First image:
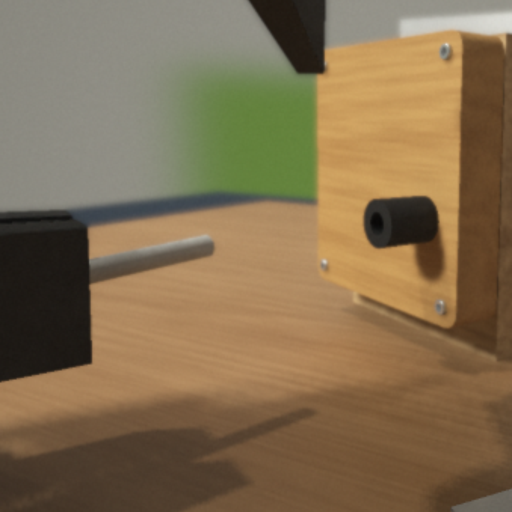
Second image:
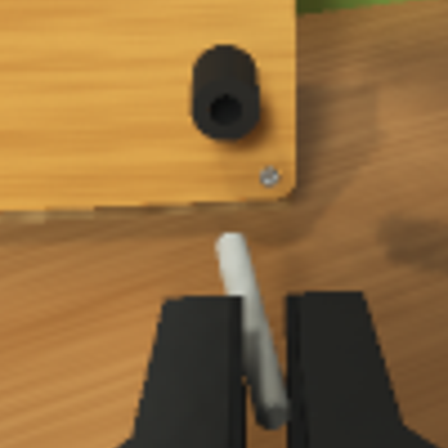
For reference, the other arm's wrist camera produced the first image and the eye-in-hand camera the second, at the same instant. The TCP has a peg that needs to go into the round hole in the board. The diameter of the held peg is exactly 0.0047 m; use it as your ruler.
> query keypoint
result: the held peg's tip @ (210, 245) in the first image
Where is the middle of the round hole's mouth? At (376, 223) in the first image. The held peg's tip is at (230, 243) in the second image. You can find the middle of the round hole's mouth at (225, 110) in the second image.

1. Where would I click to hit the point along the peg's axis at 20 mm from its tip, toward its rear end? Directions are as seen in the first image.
(111, 266)

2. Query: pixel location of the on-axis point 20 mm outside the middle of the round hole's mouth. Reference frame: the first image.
(305, 231)

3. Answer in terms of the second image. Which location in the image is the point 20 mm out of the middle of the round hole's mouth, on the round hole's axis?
(227, 163)

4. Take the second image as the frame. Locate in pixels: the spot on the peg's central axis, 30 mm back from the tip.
(266, 386)

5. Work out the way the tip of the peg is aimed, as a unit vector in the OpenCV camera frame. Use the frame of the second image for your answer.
[-0.22, -0.37, 0.91]

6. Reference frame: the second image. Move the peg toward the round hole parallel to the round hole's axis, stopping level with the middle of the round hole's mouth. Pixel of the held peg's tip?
(225, 115)

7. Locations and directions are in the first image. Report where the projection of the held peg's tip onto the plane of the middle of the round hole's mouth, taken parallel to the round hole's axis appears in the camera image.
(376, 227)

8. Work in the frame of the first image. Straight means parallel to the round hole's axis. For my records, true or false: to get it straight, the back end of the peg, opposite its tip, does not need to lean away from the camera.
False

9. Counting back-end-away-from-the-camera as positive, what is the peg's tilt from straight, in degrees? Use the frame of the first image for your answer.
-7 degrees

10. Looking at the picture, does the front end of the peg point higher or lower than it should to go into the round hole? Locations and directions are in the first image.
higher

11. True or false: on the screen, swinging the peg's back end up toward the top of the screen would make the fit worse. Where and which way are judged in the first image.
False
